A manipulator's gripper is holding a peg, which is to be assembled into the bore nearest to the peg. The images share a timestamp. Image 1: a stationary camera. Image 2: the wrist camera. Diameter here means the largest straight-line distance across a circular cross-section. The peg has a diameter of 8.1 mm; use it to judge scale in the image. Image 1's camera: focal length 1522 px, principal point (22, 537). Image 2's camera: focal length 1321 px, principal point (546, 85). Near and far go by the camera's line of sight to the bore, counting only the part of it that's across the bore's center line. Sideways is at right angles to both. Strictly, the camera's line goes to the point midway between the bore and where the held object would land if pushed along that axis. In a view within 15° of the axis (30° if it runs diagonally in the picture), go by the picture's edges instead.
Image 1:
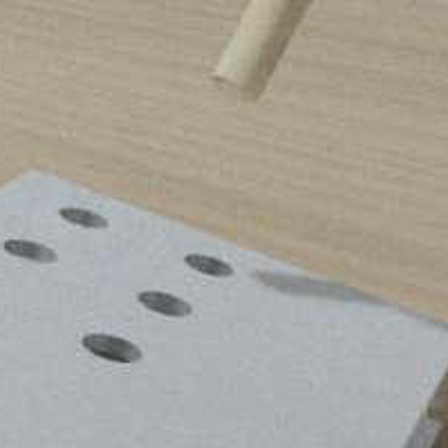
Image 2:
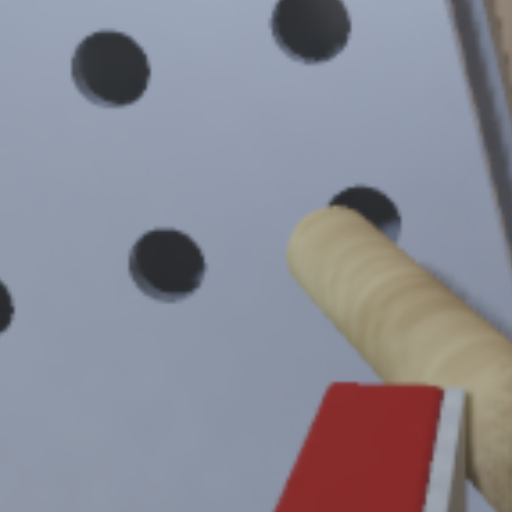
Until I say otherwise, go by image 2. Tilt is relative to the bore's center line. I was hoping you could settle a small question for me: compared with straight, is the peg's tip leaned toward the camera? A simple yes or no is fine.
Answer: No

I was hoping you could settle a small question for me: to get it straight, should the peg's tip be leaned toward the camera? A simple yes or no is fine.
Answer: Yes

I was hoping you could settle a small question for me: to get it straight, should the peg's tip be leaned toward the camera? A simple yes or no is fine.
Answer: Yes

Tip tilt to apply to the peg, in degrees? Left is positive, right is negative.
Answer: -23°

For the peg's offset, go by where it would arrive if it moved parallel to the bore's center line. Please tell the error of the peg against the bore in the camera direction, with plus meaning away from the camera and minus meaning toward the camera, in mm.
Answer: -5.6 mm

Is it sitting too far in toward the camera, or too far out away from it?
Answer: Too far in toward the camera

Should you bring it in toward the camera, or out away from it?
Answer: Out away from it
